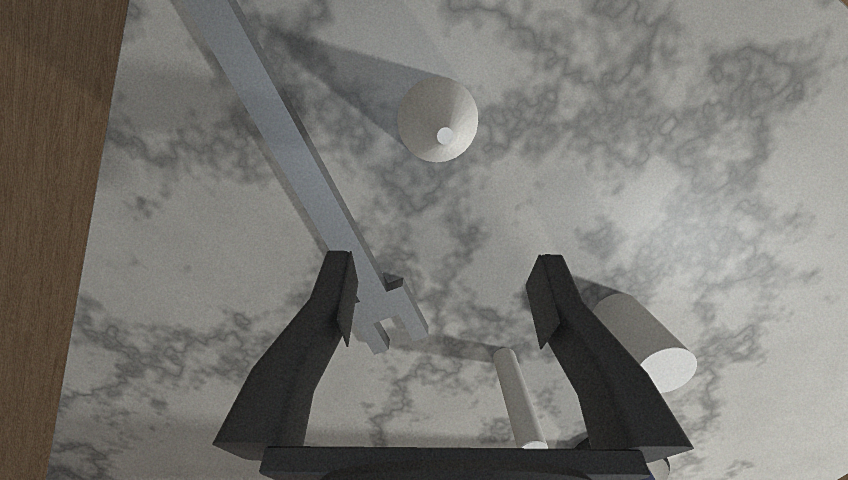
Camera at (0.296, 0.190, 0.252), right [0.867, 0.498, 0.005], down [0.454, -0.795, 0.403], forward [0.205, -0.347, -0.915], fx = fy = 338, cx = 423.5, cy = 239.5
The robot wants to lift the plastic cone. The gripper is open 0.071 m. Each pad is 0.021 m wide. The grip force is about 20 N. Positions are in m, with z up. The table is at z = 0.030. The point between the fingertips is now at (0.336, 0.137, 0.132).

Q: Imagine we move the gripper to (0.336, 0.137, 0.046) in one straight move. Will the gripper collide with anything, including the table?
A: No
